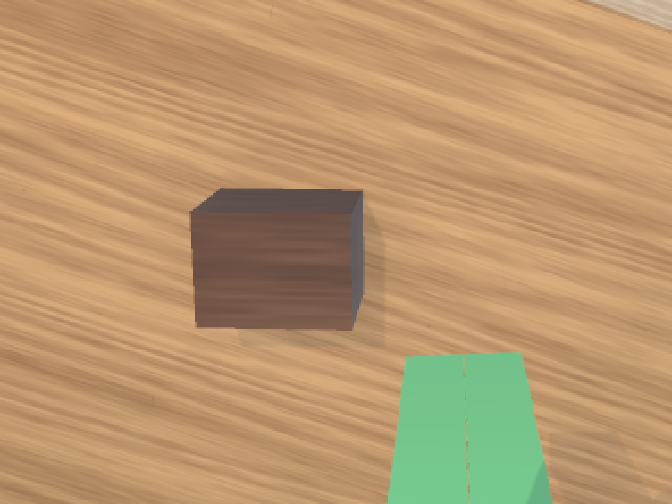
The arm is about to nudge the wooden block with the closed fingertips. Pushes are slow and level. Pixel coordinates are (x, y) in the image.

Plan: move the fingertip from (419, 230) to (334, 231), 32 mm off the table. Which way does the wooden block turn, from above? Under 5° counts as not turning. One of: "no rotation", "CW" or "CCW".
CCW
